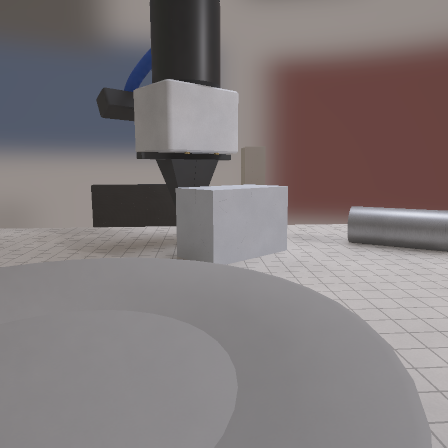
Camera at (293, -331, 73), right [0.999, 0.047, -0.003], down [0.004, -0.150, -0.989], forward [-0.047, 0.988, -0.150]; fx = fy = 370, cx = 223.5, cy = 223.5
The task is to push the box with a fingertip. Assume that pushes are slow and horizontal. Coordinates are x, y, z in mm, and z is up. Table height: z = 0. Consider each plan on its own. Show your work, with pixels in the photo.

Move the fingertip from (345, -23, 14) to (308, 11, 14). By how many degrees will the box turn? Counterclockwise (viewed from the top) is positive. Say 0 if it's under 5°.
Center of mass: (233, 220)
Path: (303, 238) to (257, 231)
Looking along the push, its line passes 37 mm right of the center of mass.
Pushing on the right turns it counterclockwise.
Answer: 38

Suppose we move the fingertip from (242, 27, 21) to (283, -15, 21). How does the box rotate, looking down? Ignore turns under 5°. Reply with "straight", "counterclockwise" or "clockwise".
Center of mass: (233, 220)
Path: (189, 220) to (229, 228)
The line of the push goes through the center of mass.
That leaves almost no lever to turn it.
Answer: straight
